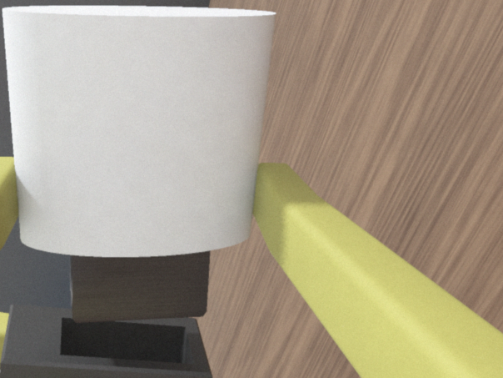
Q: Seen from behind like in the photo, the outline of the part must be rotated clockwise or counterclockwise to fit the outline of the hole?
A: clockwise

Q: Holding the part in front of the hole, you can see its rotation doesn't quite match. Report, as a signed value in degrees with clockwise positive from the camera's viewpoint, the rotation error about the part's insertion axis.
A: -3 degrees

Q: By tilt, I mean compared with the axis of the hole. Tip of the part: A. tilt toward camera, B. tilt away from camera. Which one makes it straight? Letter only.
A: B

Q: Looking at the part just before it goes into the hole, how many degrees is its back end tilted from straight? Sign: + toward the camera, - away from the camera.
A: -2°

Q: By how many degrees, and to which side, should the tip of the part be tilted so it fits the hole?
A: 7° to the left

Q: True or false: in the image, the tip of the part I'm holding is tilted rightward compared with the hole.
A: True

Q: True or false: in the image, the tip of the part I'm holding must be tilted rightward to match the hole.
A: False

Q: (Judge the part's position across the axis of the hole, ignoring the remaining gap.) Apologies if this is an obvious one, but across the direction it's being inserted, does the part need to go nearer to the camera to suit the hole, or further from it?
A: nearer

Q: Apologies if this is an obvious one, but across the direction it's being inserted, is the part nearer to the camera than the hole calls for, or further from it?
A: further

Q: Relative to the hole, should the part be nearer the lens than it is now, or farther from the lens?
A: Nearer

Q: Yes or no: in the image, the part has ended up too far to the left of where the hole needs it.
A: No

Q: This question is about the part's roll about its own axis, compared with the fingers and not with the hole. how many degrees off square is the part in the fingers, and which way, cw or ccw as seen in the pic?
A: 8° ccw

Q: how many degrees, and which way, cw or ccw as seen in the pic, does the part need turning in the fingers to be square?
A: 8° cw
